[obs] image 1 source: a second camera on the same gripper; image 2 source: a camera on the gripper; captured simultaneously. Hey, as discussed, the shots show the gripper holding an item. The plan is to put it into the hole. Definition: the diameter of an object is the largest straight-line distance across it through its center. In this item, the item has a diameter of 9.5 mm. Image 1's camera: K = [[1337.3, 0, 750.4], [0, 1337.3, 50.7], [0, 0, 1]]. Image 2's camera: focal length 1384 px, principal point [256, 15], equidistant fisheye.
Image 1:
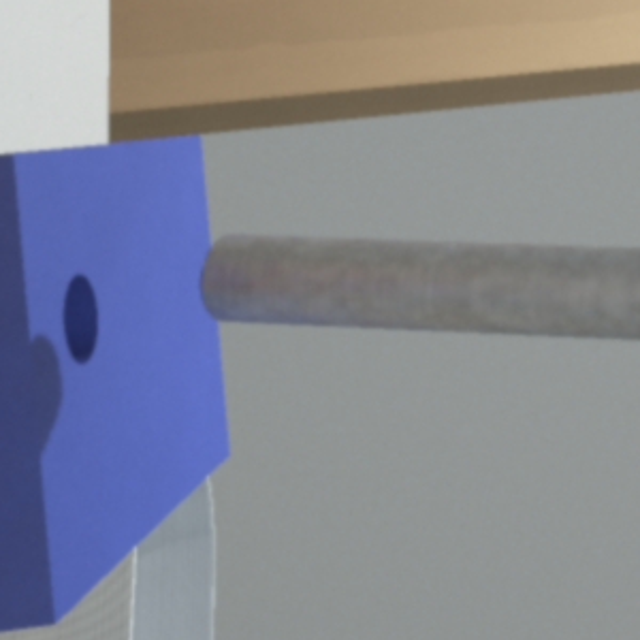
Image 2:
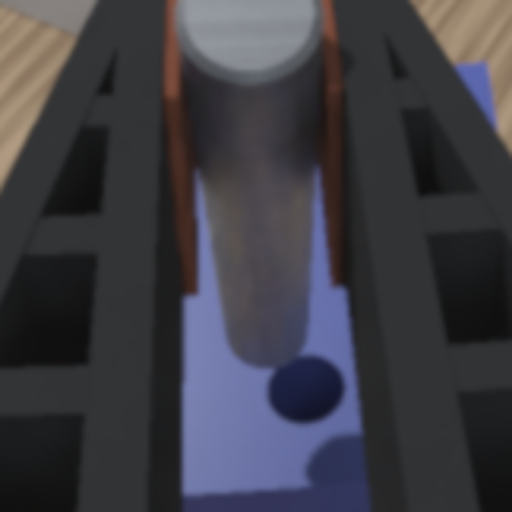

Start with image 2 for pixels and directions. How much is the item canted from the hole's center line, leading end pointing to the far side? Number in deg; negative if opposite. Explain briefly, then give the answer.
Leading end at [266, 330]
50 mm back along its center line: [257, 164]
If it were straight, that would be at [186, 28]
The difference has a component of 131.5 px to the near side
At about 9.14 px/mm, that's 131.5 / 9.14 = 14.4 mm
Its tail end leans asin(14.4 / 50) = 17° that way, so its leading end points to the far side
Final answer: +17
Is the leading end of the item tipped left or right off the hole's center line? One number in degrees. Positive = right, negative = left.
-3
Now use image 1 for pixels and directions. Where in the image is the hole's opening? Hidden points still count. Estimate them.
[81, 318]
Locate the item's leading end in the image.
[221, 277]
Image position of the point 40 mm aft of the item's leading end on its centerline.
[576, 291]
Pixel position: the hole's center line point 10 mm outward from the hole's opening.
[177, 307]
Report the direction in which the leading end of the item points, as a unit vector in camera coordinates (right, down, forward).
[-0.99, -0.01, 0.16]
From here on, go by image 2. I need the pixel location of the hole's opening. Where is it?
[305, 389]
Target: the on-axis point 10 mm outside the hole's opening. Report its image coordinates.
[296, 348]
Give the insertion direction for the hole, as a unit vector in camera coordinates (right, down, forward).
[0.14, 0.69, 0.71]
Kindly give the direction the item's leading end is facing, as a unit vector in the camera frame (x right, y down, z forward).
[0.02, 0.47, 0.88]
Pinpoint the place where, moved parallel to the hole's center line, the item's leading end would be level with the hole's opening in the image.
[283, 391]
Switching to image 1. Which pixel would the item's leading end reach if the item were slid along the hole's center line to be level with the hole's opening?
[78, 293]
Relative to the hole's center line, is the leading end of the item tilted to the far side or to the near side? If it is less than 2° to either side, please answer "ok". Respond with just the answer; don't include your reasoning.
far side
